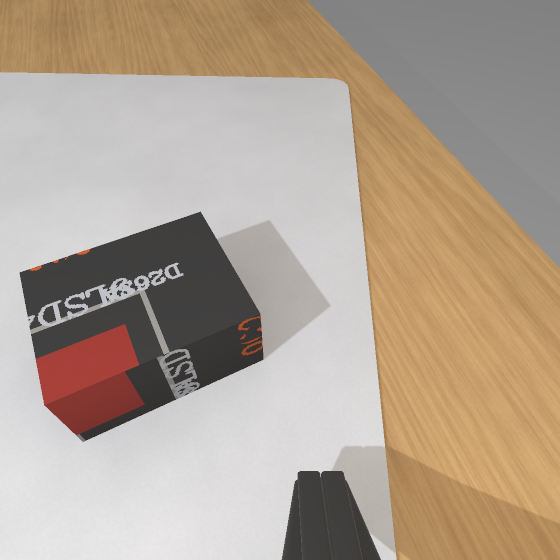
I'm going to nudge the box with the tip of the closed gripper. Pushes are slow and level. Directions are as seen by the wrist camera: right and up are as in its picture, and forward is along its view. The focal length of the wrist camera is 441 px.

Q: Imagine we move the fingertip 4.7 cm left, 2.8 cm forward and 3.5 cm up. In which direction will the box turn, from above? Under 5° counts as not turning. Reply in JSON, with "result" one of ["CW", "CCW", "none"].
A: {"result": "none"}
